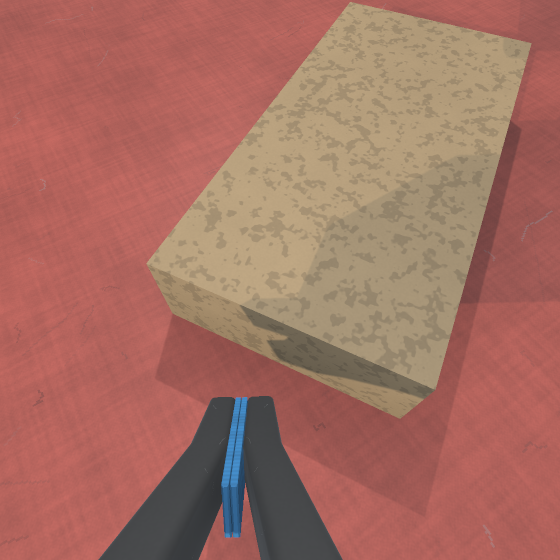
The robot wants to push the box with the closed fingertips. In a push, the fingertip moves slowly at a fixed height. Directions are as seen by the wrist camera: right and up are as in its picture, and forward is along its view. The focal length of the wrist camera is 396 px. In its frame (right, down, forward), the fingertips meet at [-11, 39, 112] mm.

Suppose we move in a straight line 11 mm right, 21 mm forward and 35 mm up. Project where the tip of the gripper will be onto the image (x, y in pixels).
[281, 290]

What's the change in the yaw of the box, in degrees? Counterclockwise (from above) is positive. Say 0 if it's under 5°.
0

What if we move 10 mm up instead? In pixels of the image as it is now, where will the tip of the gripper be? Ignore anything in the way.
[242, 383]

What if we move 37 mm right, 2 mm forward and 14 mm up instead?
[373, 366]

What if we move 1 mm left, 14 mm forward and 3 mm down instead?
[243, 412]

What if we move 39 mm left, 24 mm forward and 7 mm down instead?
[134, 413]
